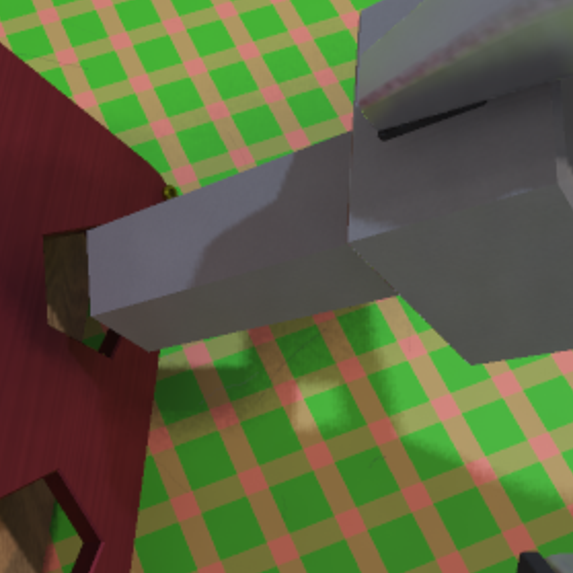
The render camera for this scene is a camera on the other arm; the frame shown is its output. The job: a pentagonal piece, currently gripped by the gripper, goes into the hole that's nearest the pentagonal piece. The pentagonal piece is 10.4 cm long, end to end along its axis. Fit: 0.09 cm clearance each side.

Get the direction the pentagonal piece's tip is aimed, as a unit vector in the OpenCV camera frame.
[-0.74, 0.16, 0.65]
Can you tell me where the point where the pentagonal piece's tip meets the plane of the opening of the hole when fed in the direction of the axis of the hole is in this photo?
(91,295)
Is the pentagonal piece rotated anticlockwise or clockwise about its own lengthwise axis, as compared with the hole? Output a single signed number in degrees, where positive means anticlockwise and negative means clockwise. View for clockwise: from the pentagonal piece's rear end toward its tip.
-2
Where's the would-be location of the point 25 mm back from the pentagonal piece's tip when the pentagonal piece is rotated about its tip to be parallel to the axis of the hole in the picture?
(211,258)
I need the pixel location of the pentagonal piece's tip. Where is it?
(130,283)
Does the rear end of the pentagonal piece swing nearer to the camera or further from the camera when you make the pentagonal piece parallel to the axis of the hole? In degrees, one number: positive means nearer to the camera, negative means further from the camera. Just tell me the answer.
0
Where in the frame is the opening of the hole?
(91,287)
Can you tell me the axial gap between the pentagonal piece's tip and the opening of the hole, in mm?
13.6
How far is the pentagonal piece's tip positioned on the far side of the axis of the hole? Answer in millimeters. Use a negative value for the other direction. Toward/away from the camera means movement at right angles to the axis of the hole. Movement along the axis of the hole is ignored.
-0.8
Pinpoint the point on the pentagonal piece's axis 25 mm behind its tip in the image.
(211,258)
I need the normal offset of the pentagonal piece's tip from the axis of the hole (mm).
1.9
